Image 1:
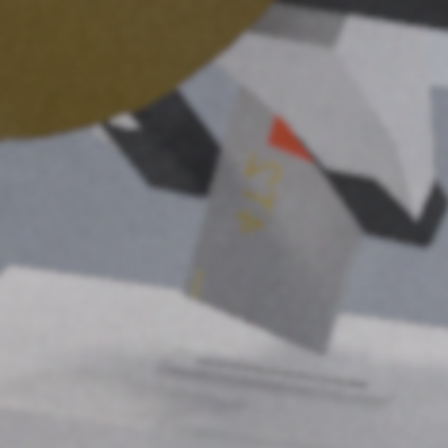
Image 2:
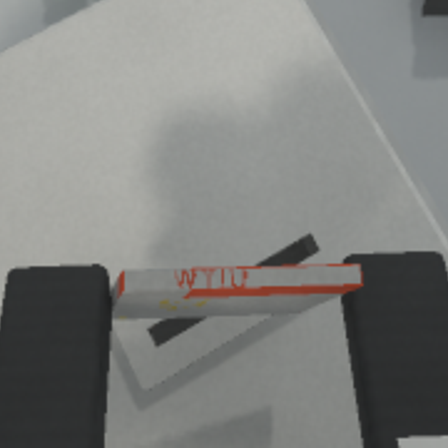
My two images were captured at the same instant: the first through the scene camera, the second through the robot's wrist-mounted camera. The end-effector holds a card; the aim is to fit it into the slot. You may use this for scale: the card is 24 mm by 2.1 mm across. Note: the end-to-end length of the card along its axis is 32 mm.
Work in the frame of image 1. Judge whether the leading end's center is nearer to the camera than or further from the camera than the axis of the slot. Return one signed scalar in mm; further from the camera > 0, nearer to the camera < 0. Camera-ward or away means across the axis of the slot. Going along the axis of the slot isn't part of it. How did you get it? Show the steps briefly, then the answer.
Leading end at (253, 324), slot at (281, 372)
Gap along the axis ≈ 6.4 mm
Pushed straight in, it lands at (247, 367)
Its miss has a component of 0.5 px further from the camera
Scale that way ≈ 1.91 px/mm
Offset = 0.5 / 1.91 = 0.3 mm
Answer: +0.3
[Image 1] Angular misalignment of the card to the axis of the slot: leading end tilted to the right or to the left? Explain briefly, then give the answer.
Leading end at (253, 324)
20 mm back along its center line: (291, 191)
If it were straight, that would be at (272, 187)
The difference has a component of 19.8 px to the right
At about 7.14 px/mm, that's 19.8 / 7.14 = 2.8 mm
Its tail end leans asin(2.8 / 20) = 8° that way, so its leading end points to the left
Answer: Left
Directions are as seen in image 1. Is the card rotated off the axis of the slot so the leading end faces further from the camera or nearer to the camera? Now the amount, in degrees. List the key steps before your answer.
If it were straight, the card would be seen about 75° from end-on
It's seen about 75° from end-on
Its tail end leans 75 - 75 = 0°
Answer: 0°
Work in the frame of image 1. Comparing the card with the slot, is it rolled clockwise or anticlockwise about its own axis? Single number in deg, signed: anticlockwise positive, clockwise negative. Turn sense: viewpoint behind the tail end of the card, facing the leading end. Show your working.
Across its leading end, its midline runs from (185, 295) to (323, 355)
Matched to the slot, that would run from (172, 301) to (334, 348)
So it's rolled about 26° clockwise
Answer: -26
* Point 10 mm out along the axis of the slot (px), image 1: (291, 305)
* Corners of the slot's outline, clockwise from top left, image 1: (198, 358), (367, 383), (366, 387), (196, 362)
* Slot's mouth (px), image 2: (234, 289)
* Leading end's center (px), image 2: (201, 307)
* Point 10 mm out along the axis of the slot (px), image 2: (237, 285)
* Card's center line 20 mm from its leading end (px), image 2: (225, 290)
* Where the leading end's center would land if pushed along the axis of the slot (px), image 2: (201, 308)
